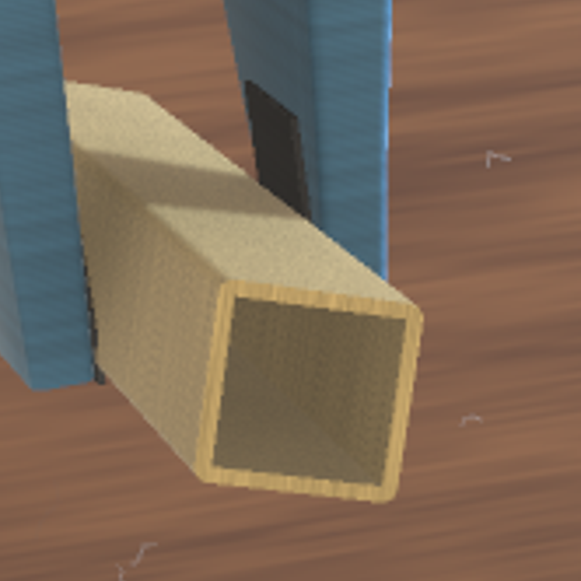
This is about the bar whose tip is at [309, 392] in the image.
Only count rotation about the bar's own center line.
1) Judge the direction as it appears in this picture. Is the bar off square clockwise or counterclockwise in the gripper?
clockwise
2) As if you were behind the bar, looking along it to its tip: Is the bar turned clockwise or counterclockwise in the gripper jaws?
counterclockwise
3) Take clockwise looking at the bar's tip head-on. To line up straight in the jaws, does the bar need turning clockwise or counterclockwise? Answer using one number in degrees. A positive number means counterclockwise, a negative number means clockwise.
+17.4
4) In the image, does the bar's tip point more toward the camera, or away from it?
toward
